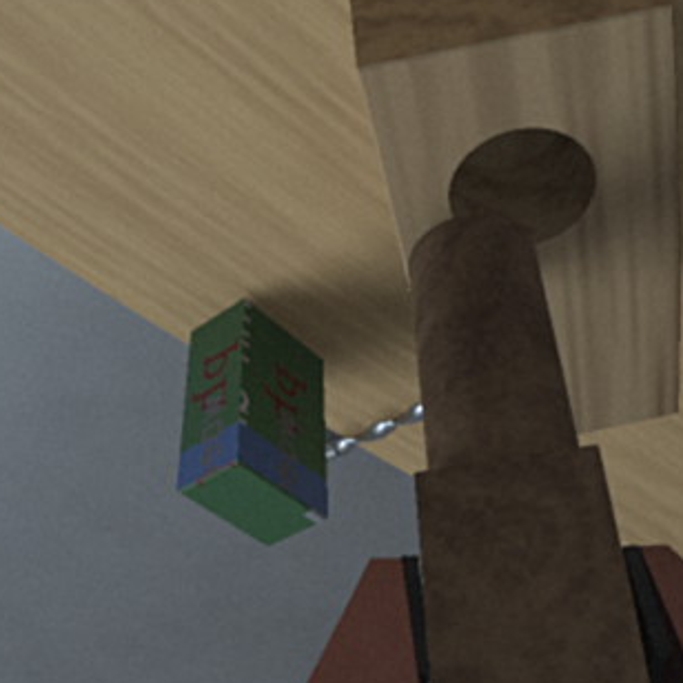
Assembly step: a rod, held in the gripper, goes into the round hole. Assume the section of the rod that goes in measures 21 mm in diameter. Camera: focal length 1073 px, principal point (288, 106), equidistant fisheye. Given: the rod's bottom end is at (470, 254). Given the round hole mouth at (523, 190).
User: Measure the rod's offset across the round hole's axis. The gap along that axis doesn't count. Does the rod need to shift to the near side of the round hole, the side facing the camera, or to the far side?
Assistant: near
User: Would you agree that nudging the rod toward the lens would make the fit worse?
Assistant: No
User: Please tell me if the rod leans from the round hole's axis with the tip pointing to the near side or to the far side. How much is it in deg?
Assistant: 1° to the near side
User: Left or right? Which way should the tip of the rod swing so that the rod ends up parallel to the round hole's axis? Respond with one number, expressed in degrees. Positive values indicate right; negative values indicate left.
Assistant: -1
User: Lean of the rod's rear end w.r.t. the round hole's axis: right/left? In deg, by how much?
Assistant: 1° left
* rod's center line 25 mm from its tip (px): (489, 369)
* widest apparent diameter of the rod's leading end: 103 px
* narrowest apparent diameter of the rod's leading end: 74 px
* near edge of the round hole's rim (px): (510, 130)
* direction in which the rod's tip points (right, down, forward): [0.01, -0.57, 0.82]
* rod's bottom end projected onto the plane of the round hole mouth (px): (468, 246)
